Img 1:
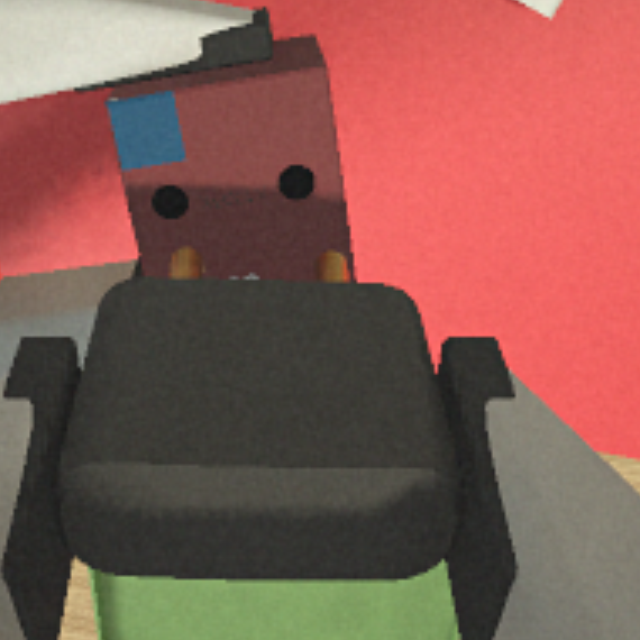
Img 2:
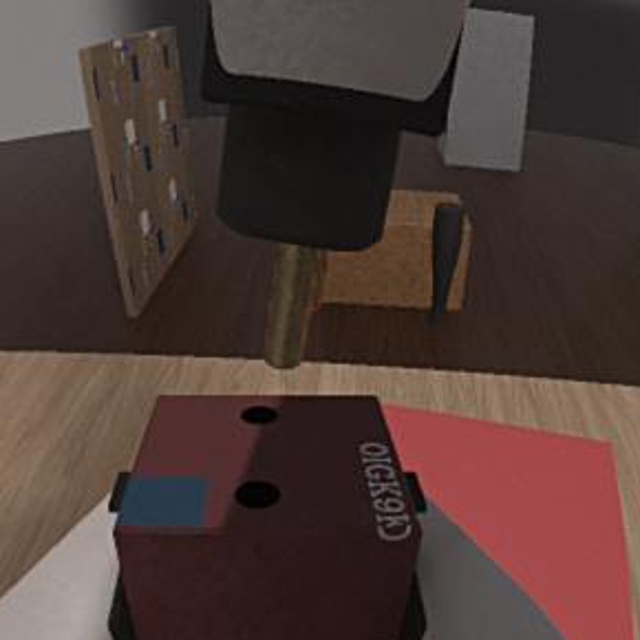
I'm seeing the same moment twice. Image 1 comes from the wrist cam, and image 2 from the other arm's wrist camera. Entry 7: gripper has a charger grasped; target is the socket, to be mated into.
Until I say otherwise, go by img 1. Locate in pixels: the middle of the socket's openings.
x=232, y=192

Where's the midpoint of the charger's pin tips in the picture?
x=259, y=261

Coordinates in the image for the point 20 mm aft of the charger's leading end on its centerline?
x=259, y=353

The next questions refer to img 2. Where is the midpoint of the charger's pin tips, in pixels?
x=294, y=331

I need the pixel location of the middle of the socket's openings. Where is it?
x=258, y=450

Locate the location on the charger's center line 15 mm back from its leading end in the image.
x=312, y=215

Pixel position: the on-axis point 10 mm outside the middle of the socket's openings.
x=257, y=384

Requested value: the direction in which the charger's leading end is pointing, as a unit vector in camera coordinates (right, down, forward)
[-0.12, 0.84, 0.53]

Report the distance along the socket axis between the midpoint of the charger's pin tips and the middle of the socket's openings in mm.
15.8 mm

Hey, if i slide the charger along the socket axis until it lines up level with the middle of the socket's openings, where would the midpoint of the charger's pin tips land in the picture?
x=291, y=438

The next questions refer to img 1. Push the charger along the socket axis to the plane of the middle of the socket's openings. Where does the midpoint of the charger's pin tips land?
x=258, y=217

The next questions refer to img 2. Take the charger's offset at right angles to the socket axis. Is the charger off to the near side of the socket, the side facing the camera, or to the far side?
far

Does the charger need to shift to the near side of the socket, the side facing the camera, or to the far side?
near

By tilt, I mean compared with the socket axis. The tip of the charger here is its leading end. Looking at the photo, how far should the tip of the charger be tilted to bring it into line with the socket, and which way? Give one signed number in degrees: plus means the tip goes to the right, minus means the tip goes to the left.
7°

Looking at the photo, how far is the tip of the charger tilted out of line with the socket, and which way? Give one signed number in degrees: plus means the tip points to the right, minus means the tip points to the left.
-7°

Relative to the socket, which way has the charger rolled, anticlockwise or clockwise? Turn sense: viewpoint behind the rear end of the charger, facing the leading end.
Clockwise

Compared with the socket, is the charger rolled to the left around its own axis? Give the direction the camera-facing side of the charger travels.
Yes

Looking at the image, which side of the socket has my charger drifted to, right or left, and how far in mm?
Right, 4.5 mm

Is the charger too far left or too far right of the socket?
right
